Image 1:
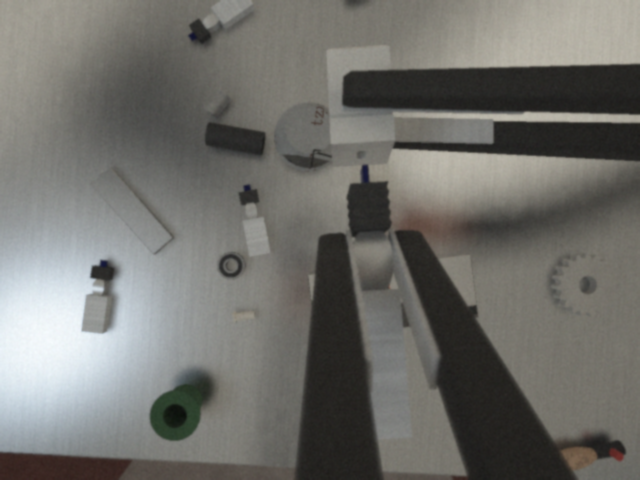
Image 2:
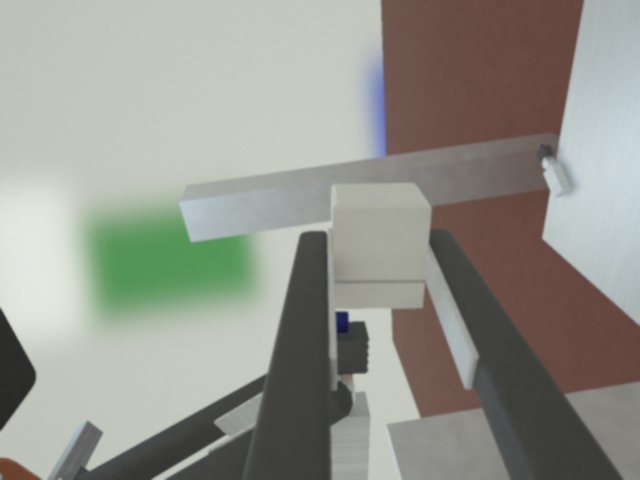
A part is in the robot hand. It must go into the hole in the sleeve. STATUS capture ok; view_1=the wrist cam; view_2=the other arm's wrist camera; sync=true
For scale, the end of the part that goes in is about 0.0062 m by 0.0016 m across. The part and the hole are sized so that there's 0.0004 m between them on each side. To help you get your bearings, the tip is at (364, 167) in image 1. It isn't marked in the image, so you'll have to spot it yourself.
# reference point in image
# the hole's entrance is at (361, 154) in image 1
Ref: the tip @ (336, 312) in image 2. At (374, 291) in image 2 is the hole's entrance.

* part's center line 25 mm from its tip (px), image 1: (372, 272)
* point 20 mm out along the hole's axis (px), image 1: (365, 231)
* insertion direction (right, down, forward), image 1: [-0.04, -0.99, 0.11]
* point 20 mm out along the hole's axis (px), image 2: (371, 358)
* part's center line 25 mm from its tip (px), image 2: (336, 393)
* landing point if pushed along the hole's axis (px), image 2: (336, 291)
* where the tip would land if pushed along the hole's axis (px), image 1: (362, 143)
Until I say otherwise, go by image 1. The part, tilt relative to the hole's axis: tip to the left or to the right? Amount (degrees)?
1° left
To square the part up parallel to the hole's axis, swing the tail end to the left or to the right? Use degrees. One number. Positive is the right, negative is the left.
-1
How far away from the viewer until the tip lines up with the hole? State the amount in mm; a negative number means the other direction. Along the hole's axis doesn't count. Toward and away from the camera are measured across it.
9
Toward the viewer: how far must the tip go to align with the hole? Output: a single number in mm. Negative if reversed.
-9
